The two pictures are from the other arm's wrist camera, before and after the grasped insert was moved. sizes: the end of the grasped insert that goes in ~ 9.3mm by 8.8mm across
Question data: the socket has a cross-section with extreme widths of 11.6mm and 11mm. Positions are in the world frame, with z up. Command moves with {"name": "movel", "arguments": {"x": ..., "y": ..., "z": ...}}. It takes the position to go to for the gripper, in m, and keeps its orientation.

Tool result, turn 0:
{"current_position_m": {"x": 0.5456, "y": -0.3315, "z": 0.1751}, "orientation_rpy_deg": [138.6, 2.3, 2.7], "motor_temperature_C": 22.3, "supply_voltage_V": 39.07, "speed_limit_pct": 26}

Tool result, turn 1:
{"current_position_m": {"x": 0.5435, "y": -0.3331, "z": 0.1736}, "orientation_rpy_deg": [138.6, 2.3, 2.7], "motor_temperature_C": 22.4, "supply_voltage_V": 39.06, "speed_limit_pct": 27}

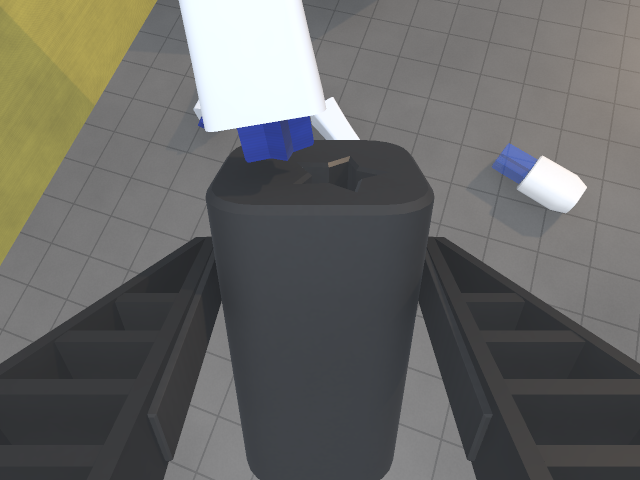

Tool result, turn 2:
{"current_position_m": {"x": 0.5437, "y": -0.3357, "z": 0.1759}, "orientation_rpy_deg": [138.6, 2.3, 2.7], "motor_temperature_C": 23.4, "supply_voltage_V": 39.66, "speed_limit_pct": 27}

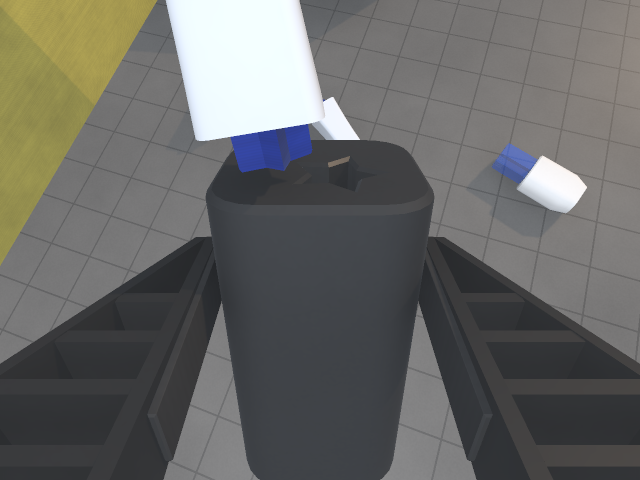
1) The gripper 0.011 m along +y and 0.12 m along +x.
{"name": "movel", "arguments": {"x": 0.6637, "y": -0.3247, "z": 0.1759}}
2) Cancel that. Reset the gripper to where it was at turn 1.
{"name": "movel", "arguments": {"x": 0.5435, "y": -0.3331, "z": 0.1736}}
